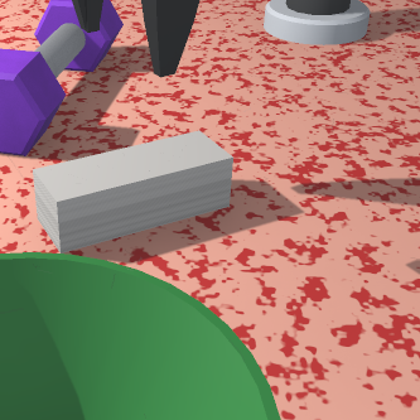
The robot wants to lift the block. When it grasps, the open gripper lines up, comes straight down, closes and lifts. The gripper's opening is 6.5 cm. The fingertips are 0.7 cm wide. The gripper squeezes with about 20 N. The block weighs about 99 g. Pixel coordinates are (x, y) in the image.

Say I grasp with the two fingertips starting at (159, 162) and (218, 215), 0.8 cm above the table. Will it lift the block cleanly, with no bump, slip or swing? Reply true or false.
true
